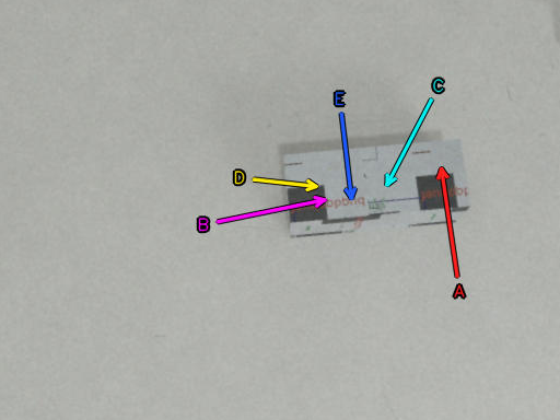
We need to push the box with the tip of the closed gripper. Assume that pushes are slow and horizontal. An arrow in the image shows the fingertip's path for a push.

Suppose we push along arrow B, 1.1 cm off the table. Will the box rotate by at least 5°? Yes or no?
No
